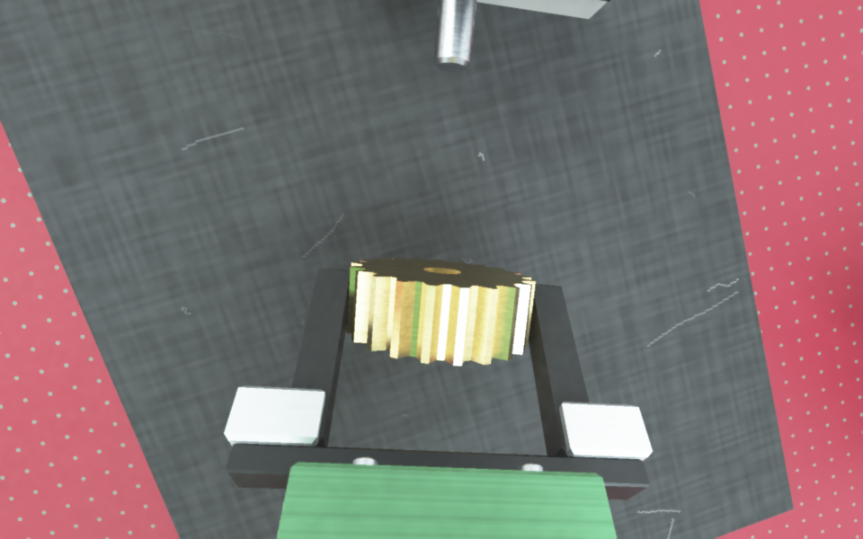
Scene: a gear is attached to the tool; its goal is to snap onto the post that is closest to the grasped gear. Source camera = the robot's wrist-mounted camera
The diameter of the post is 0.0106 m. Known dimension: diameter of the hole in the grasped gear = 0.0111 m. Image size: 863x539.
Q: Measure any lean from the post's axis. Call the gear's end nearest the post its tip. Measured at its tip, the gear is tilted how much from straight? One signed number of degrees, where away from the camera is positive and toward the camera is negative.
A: -1.7°
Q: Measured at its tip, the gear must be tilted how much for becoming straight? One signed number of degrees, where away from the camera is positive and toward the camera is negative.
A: +1.7°
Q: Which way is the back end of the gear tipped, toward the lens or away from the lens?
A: Away from the lens
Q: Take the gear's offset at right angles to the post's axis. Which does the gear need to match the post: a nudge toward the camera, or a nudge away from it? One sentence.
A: It needs a nudge away from the camera.
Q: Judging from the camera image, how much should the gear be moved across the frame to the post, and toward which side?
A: 2.8 mm toward the left
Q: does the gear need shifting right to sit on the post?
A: no
